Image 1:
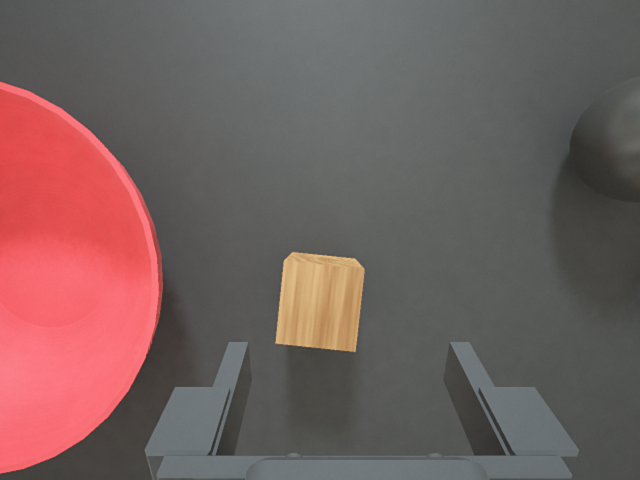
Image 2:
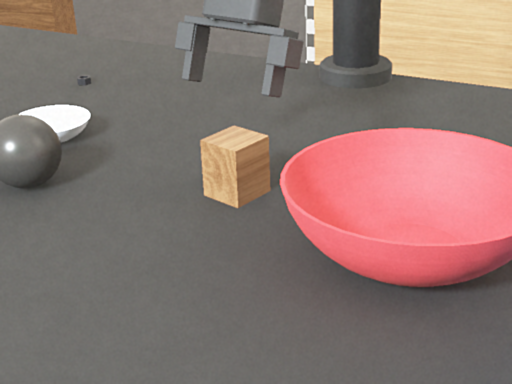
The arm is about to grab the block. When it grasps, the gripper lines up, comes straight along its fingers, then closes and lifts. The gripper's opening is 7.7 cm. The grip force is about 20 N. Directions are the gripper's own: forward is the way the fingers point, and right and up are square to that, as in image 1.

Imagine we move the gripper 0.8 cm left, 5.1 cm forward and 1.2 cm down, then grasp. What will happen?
It's held firmly, and lifts cleanly.

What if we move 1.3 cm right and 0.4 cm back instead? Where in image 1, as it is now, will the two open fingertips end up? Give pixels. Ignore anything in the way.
[281, 366] and [481, 365]

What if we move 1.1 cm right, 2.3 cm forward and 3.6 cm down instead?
[287, 384] and [443, 384]

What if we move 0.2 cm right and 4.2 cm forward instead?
[270, 301] and [423, 301]

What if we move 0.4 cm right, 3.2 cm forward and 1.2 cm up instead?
[269, 291] and [436, 291]
